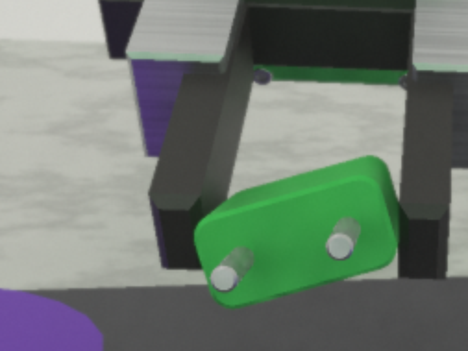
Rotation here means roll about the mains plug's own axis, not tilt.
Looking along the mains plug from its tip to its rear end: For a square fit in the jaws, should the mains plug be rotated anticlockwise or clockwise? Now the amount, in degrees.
Clockwise, 18°

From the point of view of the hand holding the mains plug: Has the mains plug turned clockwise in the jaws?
Yes
